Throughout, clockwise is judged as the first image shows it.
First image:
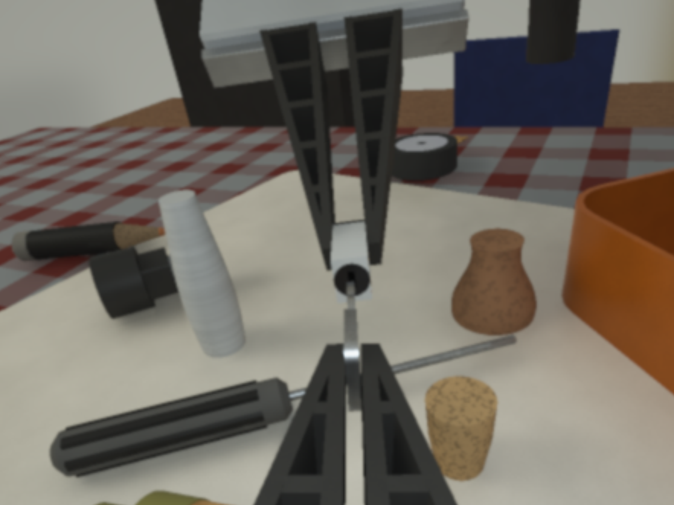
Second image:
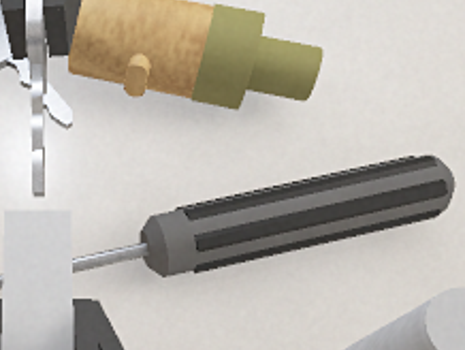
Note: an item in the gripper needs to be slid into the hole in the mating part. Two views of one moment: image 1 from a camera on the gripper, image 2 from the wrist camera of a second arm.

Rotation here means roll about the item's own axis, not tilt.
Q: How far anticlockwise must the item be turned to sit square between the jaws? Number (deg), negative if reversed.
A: -2.6
